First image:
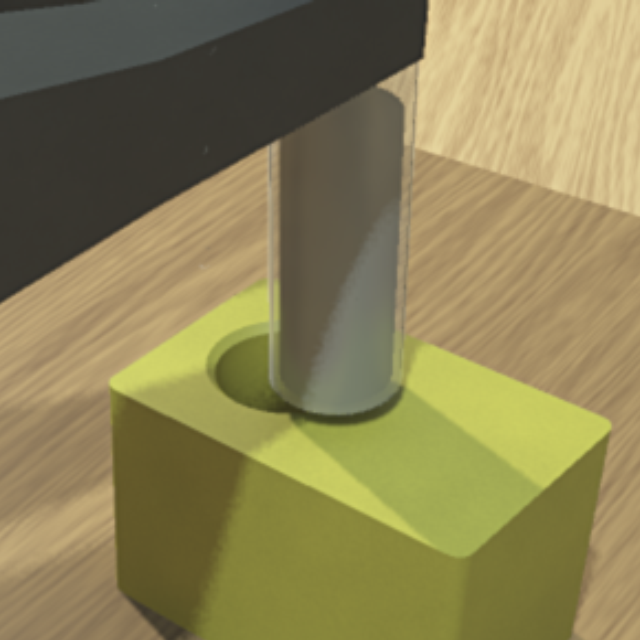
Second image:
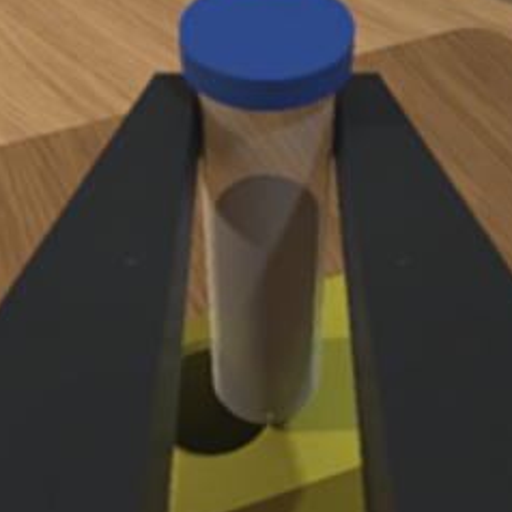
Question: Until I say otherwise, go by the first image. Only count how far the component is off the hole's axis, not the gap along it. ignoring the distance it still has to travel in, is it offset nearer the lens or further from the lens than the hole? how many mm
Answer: nearer the lens, 8.0 mm
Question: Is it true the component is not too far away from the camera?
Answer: Yes
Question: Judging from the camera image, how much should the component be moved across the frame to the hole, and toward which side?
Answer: 8.3 mm toward the left
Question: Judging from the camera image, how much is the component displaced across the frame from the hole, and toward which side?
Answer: 8.3 mm toward the right
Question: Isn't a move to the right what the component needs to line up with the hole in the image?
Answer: No
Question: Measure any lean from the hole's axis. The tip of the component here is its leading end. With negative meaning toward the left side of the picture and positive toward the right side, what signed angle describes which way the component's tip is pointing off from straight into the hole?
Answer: +2°
